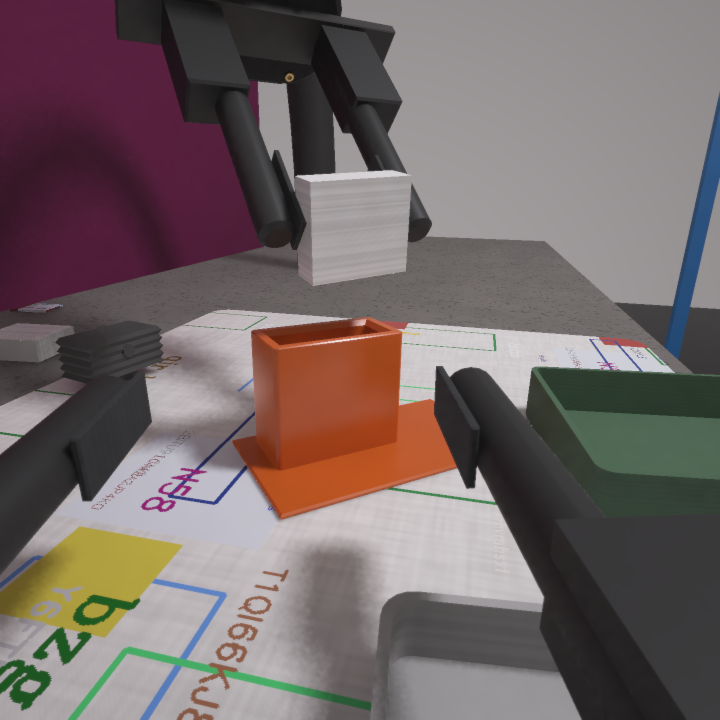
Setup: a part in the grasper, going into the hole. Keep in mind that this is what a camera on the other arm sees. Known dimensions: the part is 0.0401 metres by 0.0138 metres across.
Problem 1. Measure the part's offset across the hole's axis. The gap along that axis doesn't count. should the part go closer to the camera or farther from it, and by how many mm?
closer to the camera, 3.8 mm
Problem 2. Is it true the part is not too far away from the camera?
No
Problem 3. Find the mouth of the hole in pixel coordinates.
(327, 330)
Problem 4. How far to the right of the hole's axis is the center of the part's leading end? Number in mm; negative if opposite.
10.0
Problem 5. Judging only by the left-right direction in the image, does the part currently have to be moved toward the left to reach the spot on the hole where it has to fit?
Yes
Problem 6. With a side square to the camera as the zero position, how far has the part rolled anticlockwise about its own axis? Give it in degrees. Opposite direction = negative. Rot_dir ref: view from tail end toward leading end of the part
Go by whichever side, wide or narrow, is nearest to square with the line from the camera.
28
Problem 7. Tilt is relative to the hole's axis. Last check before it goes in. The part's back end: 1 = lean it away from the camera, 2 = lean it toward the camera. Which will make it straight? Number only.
1
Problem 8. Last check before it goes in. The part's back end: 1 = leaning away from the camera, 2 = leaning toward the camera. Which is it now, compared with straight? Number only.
2
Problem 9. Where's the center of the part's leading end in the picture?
(353, 273)
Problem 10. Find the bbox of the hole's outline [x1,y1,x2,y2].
[267, 320, 385, 343]
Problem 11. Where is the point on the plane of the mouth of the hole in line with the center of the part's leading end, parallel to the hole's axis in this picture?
(352, 328)
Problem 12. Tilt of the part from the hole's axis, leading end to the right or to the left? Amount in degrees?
0°
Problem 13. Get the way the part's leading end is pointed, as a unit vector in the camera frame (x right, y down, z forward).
[-0.02, 0.88, 0.47]
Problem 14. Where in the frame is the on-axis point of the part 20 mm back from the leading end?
(353, 221)
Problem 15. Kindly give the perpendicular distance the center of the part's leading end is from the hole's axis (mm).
10.7
